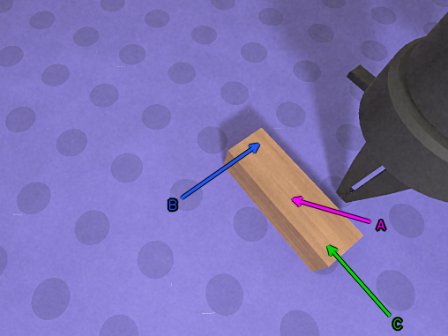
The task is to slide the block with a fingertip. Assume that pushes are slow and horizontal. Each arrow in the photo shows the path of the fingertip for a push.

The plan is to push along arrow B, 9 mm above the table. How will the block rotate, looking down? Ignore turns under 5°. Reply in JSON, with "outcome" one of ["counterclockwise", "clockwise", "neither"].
{"outcome": "clockwise"}
